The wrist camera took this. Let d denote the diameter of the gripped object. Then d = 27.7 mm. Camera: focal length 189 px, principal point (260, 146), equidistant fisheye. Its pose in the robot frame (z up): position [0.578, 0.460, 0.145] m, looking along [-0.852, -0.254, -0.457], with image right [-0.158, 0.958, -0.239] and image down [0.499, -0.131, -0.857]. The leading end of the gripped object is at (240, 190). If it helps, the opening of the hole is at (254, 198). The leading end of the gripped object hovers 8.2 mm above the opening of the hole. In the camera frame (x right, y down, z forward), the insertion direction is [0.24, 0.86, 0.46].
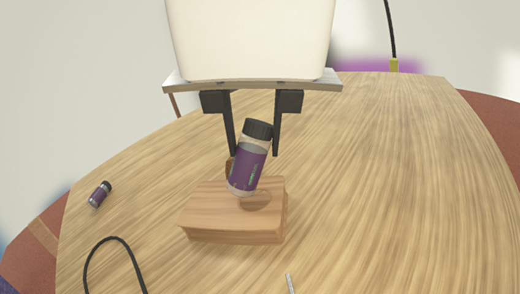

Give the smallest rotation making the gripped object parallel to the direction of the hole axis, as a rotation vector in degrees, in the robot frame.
[28, 17, 0]
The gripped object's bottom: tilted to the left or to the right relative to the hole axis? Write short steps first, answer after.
Bottom at (240, 190)
50 mm back along its center line: (254, 141)
If it were straight, that would be at (222, 144)
The difference has a component of 32.4 px to the right
At about 1.19 px/mm, that's 32.4 / 1.19 = 27.2 mm
Its top leans asin(27.2 / 50) = 33° that way, so its bottom points to the left
Answer: left
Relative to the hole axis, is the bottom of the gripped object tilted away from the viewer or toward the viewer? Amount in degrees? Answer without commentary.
3° toward
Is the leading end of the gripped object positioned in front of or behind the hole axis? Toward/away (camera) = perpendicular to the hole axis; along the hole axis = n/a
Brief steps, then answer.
Bottom at (240, 190), hole at (254, 198)
Gap along the axis ≈ 8.2 mm
Pushed straight in, it lands at (242, 196)
Its miss has a component of 6.2 px away from the viewer
Scale that way ≈ 0.68 px/mm
Offset = 6.2 / 0.68 = 9.1 mm
Answer: behind
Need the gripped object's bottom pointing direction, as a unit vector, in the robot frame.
[0.28, -0.46, -0.84]
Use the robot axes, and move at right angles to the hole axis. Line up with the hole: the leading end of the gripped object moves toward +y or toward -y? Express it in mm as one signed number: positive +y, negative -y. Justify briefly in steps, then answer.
Move to the right ≈ 9.9 mm, along [-0.45, 0.90, 0.00]
Move away from the viewer ≈ -9.1 mm, along [-0.90, -0.45, 0.00]
y: 9.9 × 0.9 + -9.1 × -0.45 = 13.0 mm
Answer: +13.0
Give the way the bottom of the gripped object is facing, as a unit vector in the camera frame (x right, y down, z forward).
[-0.29, 0.92, 0.26]
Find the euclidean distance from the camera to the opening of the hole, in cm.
17.9 cm
